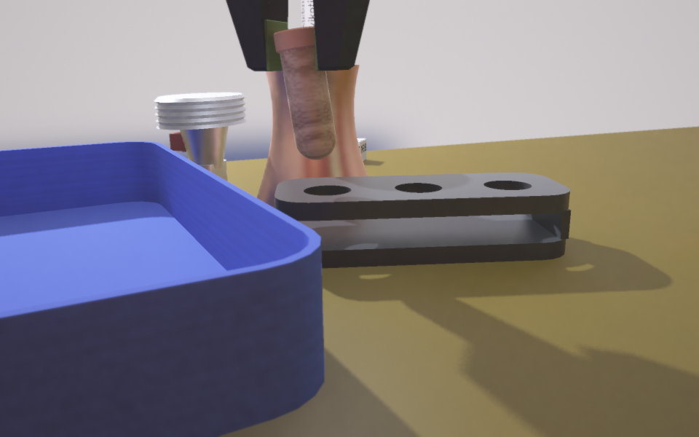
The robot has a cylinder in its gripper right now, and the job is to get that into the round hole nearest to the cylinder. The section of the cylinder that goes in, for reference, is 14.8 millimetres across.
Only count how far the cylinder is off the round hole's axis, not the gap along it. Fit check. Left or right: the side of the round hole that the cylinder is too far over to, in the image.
Left
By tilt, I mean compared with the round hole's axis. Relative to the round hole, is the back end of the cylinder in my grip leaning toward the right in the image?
No
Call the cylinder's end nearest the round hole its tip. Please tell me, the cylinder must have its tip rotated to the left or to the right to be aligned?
To the left.
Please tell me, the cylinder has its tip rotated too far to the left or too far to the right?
Too far to the right.
